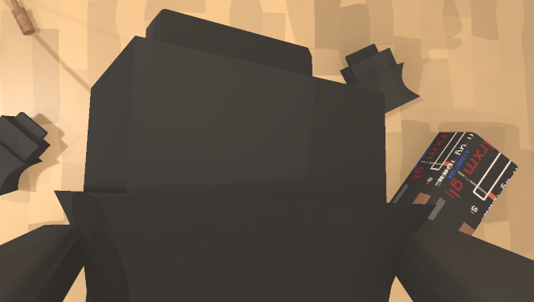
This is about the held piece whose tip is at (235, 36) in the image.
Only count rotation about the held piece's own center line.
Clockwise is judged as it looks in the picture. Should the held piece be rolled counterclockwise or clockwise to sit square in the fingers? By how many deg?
Counterclockwise, 30.2 deg
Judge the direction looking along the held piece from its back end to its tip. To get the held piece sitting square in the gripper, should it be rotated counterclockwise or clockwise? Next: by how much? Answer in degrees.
Counterclockwise, 30.2 deg
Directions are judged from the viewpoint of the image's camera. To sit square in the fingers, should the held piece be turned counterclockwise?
Yes
